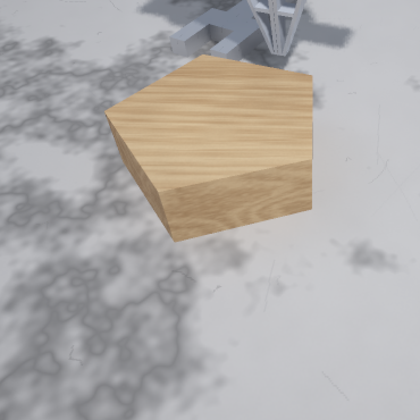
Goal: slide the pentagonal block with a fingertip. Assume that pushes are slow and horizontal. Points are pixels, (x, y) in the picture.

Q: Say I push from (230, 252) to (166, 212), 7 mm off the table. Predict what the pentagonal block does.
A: It slides, and turns clockwise by about 20° (seen from above).
